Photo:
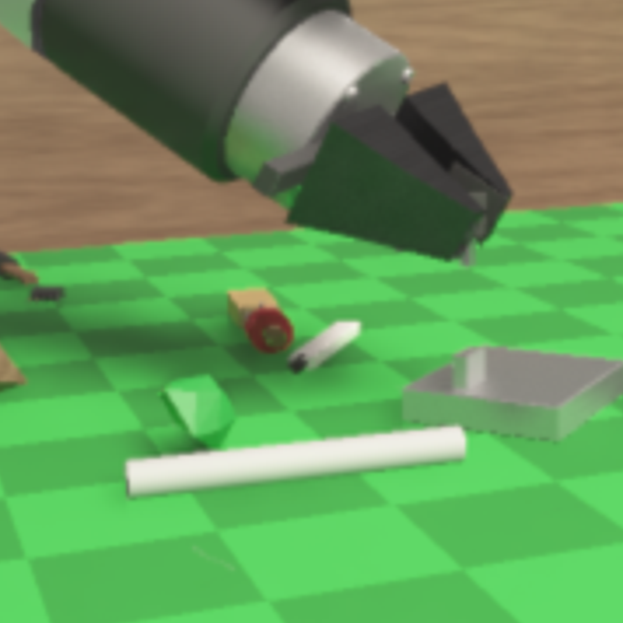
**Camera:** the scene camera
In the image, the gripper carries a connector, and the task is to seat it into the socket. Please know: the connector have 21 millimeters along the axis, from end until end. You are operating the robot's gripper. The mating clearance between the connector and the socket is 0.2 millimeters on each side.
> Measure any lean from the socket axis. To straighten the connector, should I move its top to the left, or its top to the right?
Top to the left
